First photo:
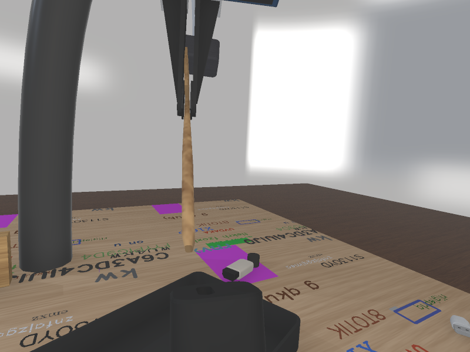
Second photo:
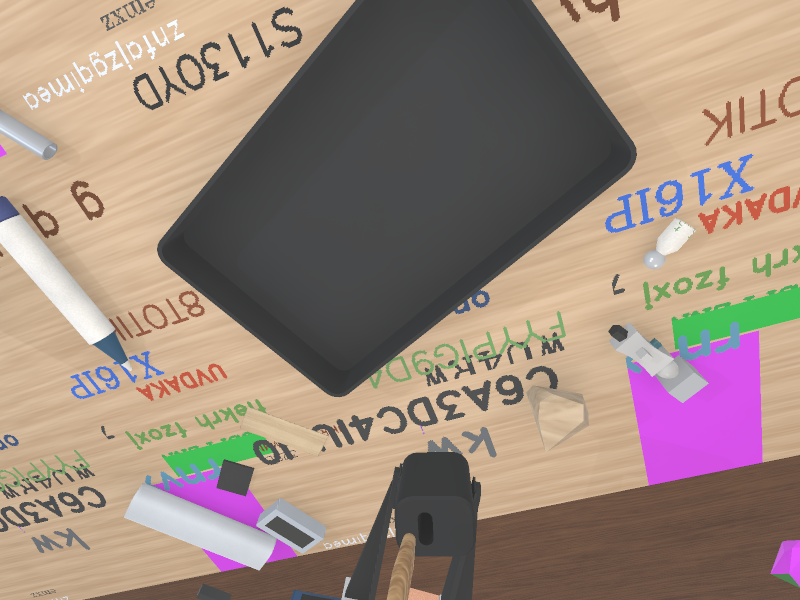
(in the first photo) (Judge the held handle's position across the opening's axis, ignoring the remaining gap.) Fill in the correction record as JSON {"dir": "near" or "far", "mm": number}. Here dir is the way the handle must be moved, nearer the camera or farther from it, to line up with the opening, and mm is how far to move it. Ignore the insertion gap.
{"dir": "near", "mm": 1}
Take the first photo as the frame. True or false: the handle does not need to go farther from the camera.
True
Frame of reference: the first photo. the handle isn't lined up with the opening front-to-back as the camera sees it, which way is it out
back, away from the camera
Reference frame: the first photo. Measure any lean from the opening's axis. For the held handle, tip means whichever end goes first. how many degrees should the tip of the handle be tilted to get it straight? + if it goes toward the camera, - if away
-24°
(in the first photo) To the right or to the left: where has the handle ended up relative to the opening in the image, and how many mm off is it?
To the left, 6 mm
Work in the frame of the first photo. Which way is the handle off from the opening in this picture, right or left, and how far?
Left, 6 mm
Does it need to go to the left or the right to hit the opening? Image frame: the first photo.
right
